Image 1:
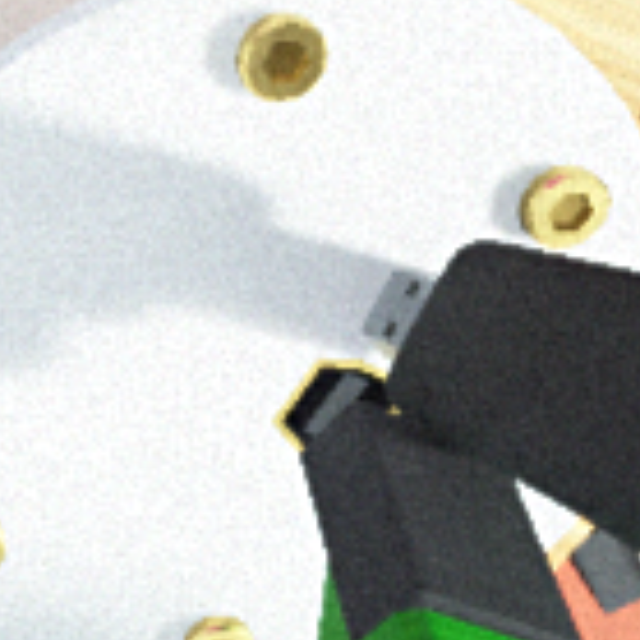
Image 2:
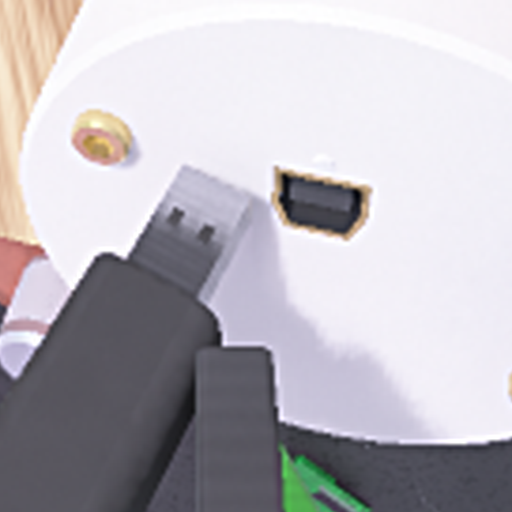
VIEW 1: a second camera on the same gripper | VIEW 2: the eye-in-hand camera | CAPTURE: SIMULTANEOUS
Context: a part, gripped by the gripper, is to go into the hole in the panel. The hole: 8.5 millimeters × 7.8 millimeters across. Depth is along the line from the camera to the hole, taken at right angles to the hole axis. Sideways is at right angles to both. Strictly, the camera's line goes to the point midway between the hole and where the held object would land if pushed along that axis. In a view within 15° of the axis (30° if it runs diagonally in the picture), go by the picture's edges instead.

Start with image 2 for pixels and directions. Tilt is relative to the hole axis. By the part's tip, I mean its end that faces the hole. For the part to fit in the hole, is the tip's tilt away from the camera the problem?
No
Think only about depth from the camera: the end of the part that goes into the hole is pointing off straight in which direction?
Toward the camera
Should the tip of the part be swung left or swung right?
It should be swung left.
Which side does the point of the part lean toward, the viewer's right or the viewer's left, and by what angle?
The viewer's right, 16°
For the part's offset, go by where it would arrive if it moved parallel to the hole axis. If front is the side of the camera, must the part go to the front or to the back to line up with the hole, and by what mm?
To the front, 1.1 mm.
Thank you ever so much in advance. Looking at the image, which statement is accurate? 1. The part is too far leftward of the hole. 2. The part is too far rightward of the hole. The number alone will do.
1
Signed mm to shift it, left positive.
-10.4 mm
